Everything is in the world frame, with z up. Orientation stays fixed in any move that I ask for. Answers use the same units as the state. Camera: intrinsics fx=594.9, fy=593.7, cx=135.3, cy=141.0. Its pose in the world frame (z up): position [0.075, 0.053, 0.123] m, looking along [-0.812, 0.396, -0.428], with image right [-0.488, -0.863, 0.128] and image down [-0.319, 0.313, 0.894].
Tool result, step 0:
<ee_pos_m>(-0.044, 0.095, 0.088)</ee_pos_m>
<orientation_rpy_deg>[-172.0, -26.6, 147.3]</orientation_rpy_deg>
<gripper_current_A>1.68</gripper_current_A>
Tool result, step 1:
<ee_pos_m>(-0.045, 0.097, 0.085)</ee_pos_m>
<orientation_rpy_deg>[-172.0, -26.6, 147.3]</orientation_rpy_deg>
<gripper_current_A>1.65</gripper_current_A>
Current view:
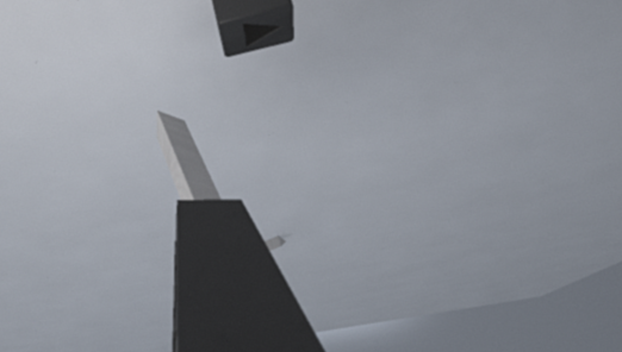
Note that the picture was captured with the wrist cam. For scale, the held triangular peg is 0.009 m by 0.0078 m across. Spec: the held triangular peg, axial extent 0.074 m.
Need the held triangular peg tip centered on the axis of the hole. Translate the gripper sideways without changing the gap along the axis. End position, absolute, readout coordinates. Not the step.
(-0.045, 0.067, 0.085)
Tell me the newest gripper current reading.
1.65 A
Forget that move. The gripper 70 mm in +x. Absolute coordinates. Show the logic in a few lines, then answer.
Now at (-0.045, 0.097, 0.085)
Move by (0.070, 0.000, 0.000)
x: -0.045 + 0.070 = 0.025
y: 0.097 + 0.000 = 0.097
z: 0.085 + 0.000 = 0.085
Final answer: (0.025, 0.097, 0.085)
